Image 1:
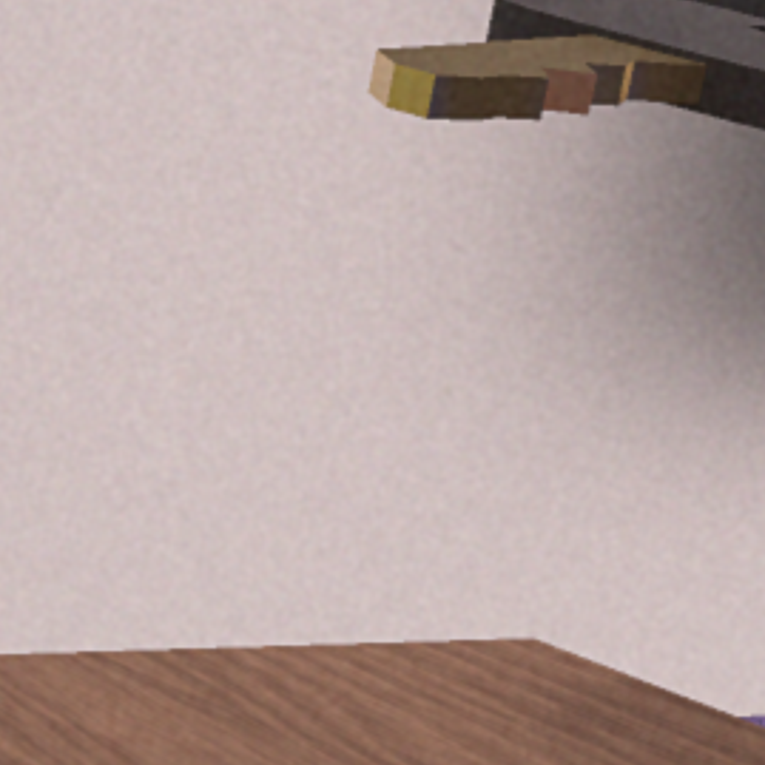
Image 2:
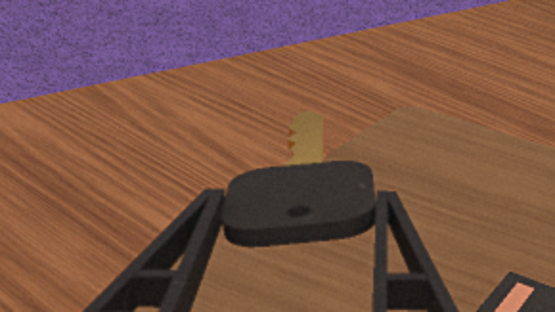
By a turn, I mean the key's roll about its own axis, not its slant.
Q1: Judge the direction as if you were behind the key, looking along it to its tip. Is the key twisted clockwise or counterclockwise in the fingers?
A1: counterclockwise
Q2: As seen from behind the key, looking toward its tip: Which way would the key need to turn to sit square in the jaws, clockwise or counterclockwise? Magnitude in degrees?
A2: clockwise, 5 degrees
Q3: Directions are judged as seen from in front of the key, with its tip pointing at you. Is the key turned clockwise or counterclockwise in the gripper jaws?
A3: clockwise
